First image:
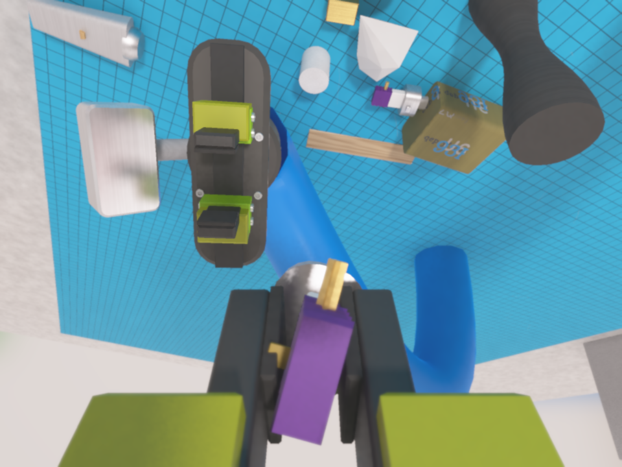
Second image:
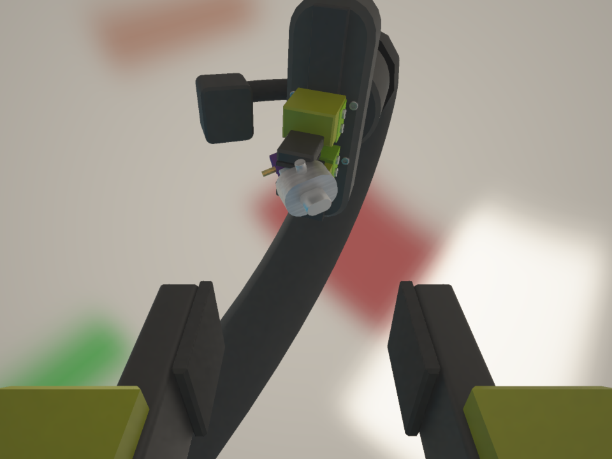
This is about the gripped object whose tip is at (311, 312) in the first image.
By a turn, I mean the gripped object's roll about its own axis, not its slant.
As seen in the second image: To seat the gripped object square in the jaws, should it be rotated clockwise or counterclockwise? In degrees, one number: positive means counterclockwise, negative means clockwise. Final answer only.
-15
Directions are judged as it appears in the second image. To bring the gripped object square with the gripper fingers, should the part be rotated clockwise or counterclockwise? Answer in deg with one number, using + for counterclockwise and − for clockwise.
-15
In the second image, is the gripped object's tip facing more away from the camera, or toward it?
toward
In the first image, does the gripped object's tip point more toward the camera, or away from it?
away
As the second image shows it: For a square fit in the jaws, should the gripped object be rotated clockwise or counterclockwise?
clockwise
